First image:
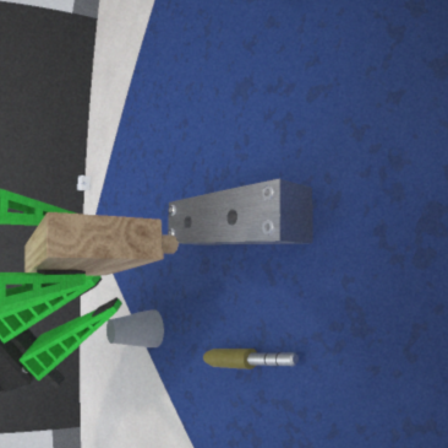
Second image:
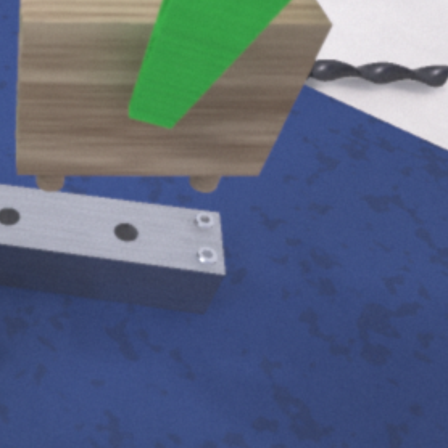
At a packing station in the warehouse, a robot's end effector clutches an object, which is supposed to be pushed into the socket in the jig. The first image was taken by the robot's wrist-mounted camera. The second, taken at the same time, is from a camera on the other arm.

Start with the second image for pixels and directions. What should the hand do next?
Roll the object 10 degrees clockwise, as seen from its back end. Move the object 14.3 mm left and 17.1 mm farther from the camera. Then push it straight in.
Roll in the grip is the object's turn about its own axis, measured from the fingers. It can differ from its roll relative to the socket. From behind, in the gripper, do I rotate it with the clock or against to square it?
with
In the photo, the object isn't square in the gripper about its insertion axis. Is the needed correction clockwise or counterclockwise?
Clockwise
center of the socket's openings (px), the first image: [208, 219]
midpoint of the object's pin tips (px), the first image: [150, 252]
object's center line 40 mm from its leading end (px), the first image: [58, 250]
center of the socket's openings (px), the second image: [66, 224]
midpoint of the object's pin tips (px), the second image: [126, 183]
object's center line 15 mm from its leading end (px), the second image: [137, 139]
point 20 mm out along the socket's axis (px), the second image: [72, 181]
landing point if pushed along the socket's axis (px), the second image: [103, 275]
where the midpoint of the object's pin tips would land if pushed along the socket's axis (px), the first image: [223, 255]
